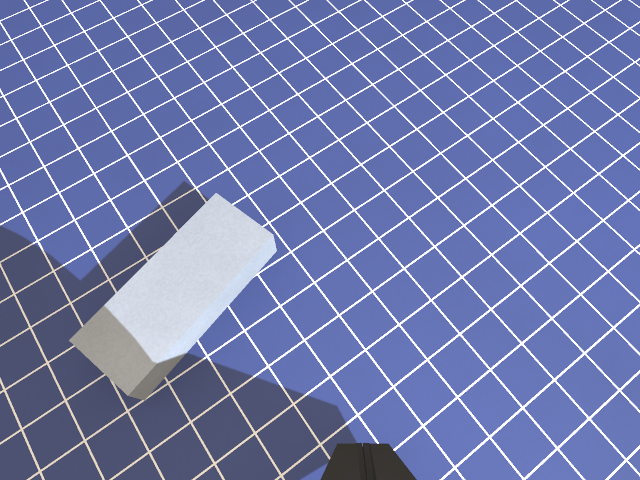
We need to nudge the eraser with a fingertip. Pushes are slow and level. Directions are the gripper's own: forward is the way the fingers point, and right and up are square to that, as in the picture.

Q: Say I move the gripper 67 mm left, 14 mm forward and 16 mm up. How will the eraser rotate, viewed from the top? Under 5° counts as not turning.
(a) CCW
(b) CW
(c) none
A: b

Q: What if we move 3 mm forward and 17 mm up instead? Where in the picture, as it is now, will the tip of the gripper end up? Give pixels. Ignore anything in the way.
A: (362, 383)

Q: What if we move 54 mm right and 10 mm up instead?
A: (598, 415)

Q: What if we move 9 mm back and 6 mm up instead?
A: (366, 459)

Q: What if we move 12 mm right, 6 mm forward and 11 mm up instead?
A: (411, 395)
